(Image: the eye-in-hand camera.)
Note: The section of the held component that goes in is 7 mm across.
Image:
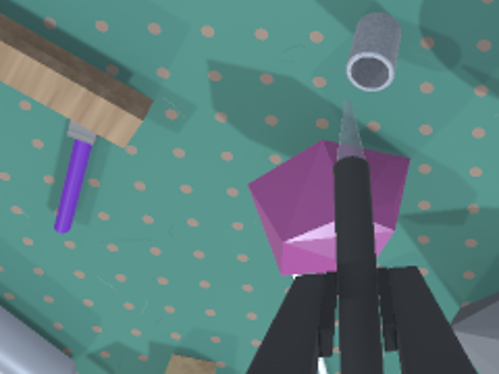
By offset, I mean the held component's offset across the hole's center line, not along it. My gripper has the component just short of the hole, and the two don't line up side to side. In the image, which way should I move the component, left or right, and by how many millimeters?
Right, 4.0 mm
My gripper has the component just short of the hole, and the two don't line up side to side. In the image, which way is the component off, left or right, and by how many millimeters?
Left, 4.0 mm
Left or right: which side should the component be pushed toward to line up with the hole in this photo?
right
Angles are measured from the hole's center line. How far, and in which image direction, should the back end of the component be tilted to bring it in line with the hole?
13.6° to the left
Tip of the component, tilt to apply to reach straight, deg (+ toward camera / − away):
-16.5°
